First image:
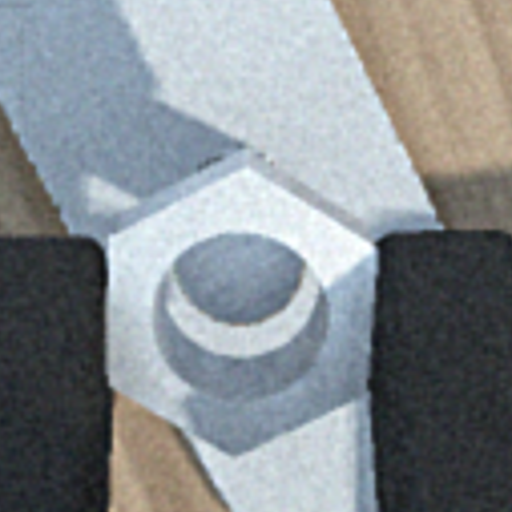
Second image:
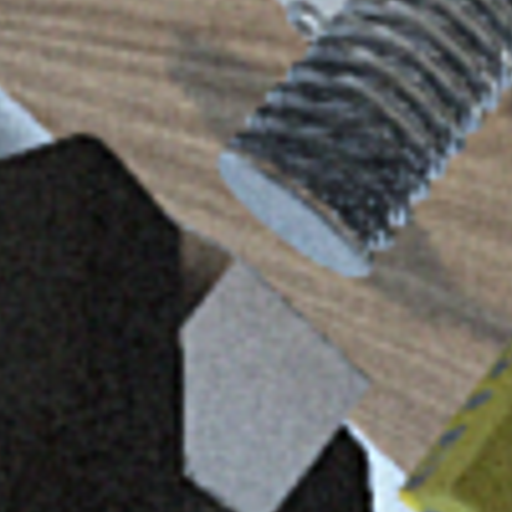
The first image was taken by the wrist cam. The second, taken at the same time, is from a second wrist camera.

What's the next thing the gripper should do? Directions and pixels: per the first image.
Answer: It's lined up and straight, so slide it straight on.
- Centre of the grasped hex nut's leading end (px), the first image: x=240, y=282
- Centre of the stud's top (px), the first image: x=239, y=263
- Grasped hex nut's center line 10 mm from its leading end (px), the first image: x=240, y=317
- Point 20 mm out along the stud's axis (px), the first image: x=240, y=333
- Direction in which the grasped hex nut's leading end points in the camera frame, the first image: [-0.03, -0.19, 0.98]
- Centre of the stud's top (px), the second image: x=288, y=219
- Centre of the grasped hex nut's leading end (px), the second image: x=234, y=291
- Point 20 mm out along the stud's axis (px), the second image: x=79, y=479
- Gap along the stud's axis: 6 mm
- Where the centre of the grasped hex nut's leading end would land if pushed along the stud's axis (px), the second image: x=291, y=220
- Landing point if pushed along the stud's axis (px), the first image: x=240, y=265
